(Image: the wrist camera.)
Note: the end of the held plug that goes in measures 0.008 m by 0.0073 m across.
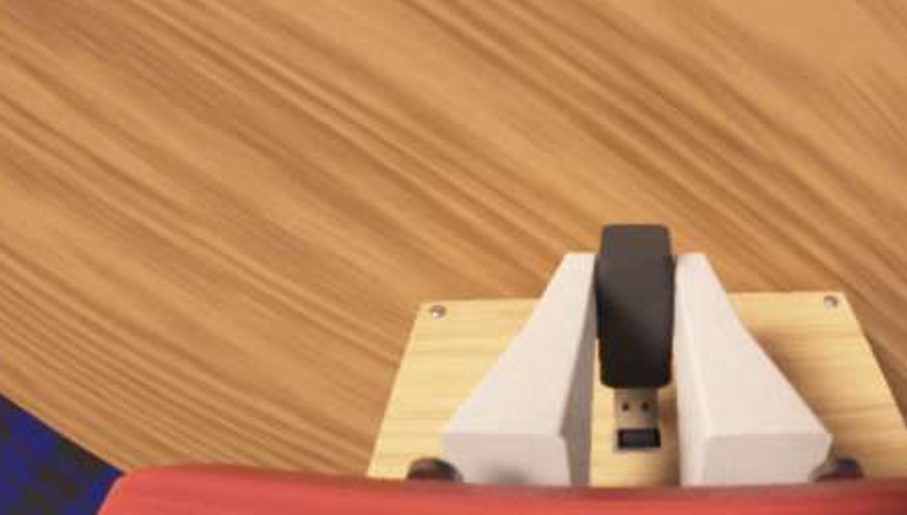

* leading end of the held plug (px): (635, 415)
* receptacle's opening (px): (638, 433)
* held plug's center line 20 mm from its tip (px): (635, 331)
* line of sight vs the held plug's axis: 45 deg
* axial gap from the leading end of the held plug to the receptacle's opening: 5.6 mm
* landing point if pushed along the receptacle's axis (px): (635, 434)

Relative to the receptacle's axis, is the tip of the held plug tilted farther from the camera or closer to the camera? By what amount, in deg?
2 deg closer

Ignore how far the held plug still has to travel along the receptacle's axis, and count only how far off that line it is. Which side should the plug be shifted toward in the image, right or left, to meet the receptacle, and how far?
Right, 0.6 mm

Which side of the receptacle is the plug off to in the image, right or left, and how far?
Left, 0.6 mm

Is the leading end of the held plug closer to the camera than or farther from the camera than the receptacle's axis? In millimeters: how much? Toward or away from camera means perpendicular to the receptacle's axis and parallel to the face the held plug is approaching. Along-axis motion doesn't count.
0.3 mm closer

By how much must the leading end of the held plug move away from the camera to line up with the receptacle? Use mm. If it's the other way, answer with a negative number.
+0.3
